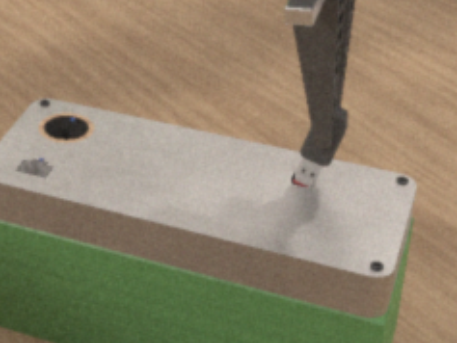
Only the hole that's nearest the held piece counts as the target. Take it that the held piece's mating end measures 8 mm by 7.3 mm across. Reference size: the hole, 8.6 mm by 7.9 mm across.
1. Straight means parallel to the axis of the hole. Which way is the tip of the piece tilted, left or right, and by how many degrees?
Left, 15 degrees
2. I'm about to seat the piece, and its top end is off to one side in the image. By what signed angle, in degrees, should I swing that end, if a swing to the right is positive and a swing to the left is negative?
-15°
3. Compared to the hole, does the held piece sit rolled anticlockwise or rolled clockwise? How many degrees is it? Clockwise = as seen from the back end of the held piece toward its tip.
Unclear from this view: somewhere between 28° clockwise and 10° anticlockwise. I'd look again from closer, or from another side.
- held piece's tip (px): (304, 178)
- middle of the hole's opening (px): (302, 180)
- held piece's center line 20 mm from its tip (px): (323, 139)
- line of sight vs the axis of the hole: 55°
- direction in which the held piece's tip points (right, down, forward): [-0.19, 0.81, 0.55]
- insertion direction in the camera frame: [0.04, 0.88, 0.47]
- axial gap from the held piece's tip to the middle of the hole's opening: 1.1 mm
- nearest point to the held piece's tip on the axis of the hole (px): (302, 178)
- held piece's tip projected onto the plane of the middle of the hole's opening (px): (304, 181)
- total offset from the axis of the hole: 0.9 mm
